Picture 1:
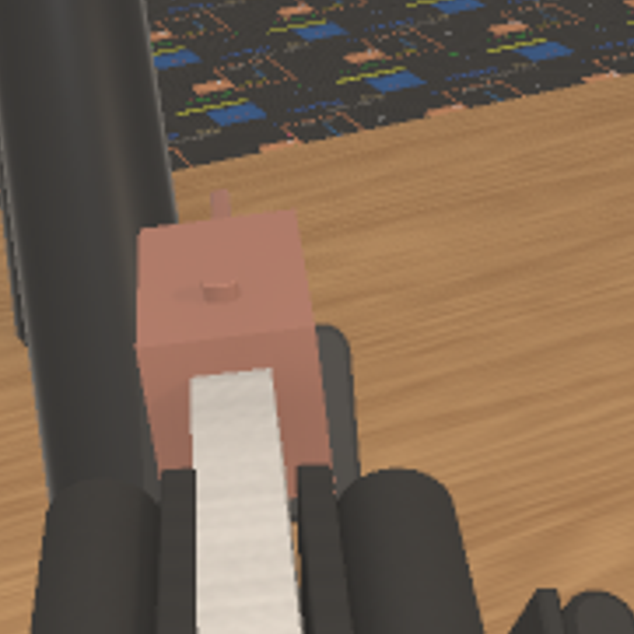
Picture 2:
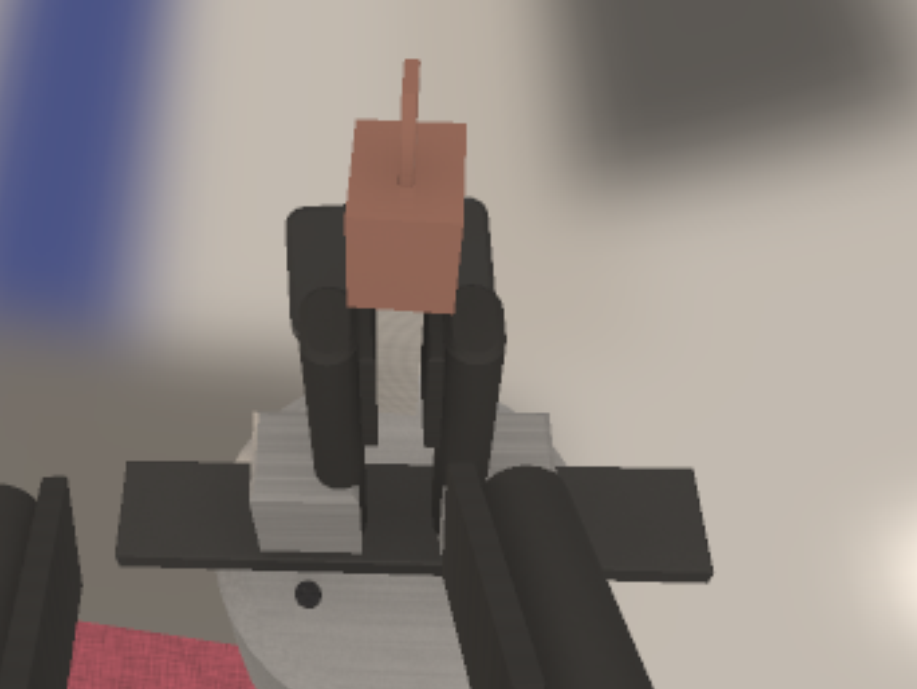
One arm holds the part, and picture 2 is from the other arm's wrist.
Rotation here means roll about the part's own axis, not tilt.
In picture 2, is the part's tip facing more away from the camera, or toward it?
Toward
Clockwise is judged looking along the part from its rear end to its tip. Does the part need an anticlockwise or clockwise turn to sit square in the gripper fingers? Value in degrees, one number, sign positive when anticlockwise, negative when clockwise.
-4.9
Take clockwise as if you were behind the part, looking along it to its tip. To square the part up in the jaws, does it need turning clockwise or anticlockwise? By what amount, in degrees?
Clockwise, 4.9°
